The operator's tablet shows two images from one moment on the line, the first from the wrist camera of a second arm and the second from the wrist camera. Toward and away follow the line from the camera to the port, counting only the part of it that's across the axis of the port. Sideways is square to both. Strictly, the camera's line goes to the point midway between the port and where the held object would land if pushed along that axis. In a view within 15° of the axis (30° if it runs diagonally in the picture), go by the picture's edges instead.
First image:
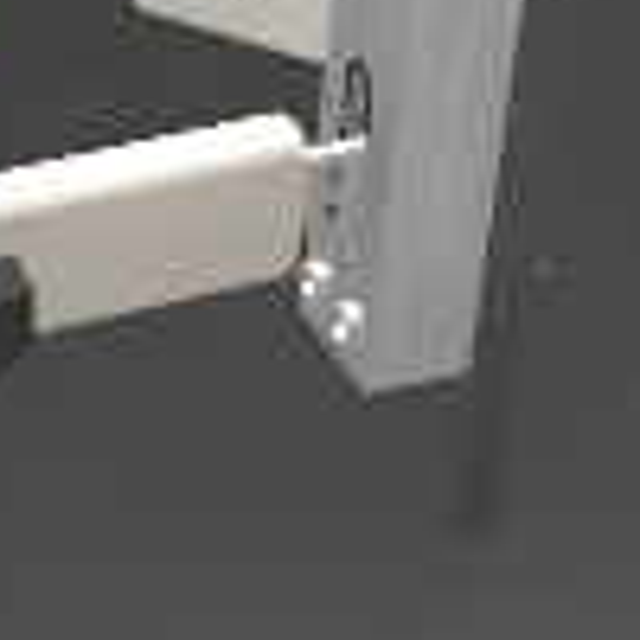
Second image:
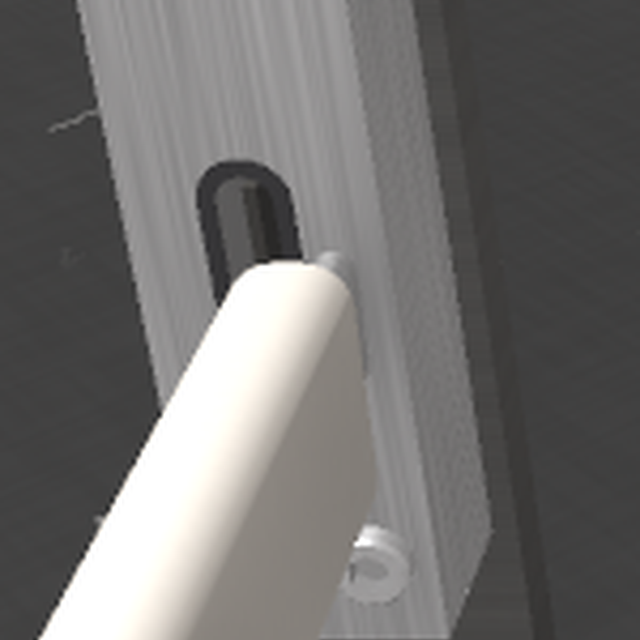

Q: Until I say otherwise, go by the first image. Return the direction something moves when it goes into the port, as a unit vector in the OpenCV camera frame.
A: [0.96, -0.20, 0.20]
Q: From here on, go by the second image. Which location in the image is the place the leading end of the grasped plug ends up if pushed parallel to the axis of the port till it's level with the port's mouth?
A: [348, 303]
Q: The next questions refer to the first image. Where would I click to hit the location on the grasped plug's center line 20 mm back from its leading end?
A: [149, 224]
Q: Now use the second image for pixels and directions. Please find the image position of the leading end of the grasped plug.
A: [340, 316]
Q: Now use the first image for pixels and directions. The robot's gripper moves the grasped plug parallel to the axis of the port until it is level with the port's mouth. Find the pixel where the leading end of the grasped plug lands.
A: [375, 175]
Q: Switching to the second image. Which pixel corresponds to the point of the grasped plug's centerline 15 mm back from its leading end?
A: [266, 477]
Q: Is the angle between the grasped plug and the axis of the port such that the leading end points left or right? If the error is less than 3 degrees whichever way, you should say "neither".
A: neither
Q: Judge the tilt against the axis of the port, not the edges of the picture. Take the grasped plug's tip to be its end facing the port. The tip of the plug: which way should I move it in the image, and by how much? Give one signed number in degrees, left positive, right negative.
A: -2°
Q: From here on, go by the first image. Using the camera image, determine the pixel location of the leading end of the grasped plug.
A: [360, 178]
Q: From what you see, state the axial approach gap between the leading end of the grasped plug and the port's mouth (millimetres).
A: 1.4
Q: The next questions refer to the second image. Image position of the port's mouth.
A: [253, 250]
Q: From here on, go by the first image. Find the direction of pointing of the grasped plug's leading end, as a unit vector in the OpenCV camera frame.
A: [0.95, -0.23, 0.23]
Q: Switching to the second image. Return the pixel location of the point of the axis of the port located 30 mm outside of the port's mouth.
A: [37, 593]
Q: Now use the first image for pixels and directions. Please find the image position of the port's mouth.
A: [356, 115]
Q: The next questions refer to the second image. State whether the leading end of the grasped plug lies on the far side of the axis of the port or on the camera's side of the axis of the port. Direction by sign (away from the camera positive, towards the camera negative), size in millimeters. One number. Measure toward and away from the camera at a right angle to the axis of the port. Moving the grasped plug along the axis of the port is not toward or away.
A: 0.2
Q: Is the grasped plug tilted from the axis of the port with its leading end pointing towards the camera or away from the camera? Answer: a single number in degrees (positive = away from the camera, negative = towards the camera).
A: 2
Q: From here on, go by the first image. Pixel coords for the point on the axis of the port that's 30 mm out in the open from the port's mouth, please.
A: [32, 176]
